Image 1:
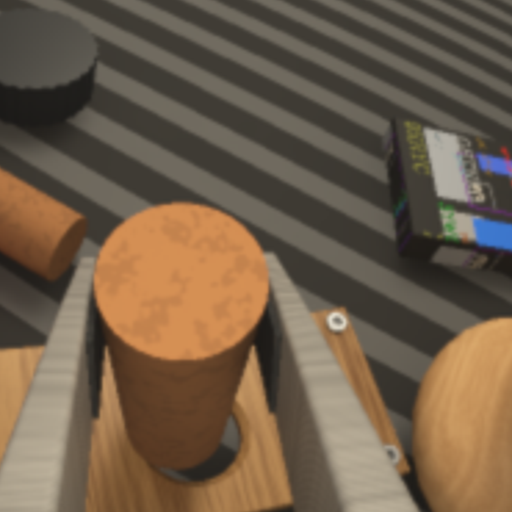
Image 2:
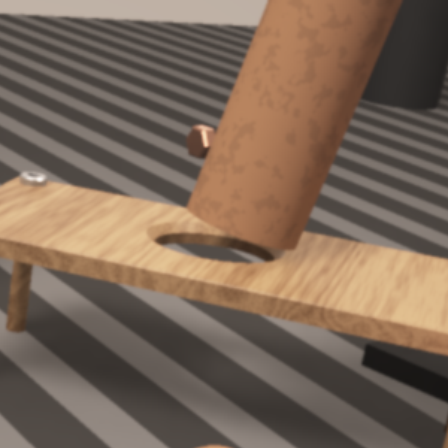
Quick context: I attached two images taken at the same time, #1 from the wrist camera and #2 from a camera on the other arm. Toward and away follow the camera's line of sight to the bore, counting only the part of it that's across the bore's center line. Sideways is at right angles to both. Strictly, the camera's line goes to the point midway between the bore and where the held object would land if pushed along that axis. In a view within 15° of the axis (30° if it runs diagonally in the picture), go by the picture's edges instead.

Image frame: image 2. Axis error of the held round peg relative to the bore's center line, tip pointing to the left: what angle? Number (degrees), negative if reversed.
11.7
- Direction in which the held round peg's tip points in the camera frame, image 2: [-0.31, 0.88, 0.36]
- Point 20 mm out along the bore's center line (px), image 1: [209, 400]
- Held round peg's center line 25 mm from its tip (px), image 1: [176, 394]
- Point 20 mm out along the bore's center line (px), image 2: [231, 151]

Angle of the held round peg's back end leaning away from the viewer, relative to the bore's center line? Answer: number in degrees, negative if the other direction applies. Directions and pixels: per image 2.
4.2

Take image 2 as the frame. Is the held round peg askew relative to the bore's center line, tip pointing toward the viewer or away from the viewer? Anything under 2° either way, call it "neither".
Toward
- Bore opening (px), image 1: [193, 431]
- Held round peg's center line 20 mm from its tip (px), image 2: [277, 139]
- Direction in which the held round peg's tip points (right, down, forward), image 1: [0.01, 0.61, 0.80]

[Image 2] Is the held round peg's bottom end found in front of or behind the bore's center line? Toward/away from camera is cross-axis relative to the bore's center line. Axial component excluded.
In front

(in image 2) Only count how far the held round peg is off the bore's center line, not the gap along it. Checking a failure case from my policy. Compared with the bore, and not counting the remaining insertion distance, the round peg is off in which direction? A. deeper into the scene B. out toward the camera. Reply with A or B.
B
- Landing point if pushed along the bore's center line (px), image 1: [172, 428]

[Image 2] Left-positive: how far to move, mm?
4.9 mm

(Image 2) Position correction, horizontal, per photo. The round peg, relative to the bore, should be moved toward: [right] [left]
Left
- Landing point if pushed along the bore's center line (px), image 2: [237, 248]
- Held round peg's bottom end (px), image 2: [241, 227]
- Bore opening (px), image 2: [215, 241]
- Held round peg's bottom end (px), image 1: [175, 421]
